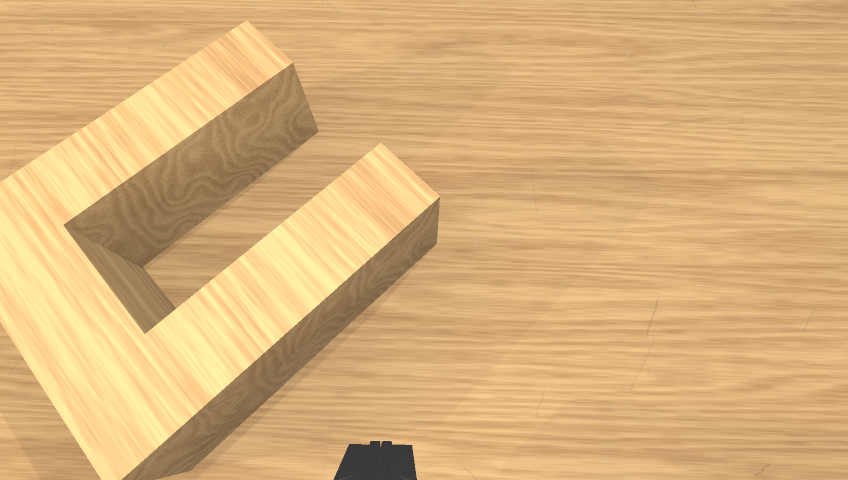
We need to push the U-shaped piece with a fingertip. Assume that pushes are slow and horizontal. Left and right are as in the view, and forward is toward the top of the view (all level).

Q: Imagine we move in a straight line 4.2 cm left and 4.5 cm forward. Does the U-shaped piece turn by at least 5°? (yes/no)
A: no

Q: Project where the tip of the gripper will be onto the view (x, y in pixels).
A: (232, 284)

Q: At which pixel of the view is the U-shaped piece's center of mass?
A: (202, 248)
